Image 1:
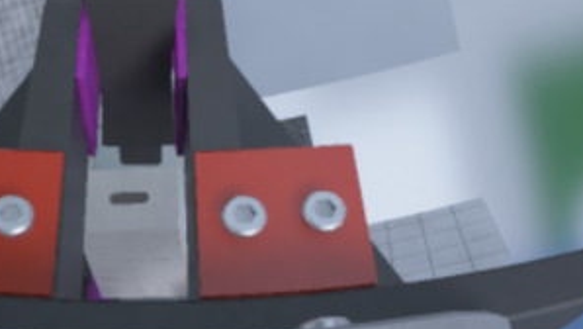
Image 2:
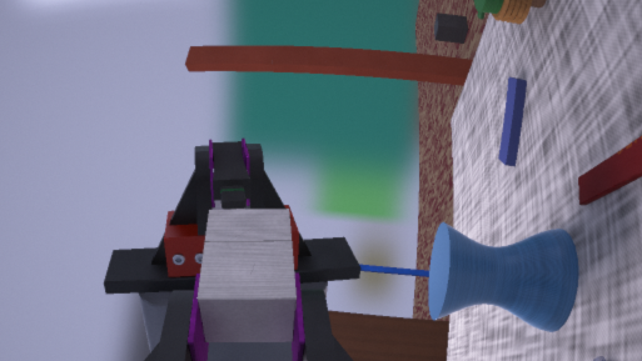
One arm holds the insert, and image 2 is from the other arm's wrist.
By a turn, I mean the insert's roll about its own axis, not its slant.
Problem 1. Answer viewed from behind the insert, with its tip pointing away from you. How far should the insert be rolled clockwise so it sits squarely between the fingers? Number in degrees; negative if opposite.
0.0

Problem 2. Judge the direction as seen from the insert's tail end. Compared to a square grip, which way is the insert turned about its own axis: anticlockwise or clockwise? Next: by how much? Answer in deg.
0.0°
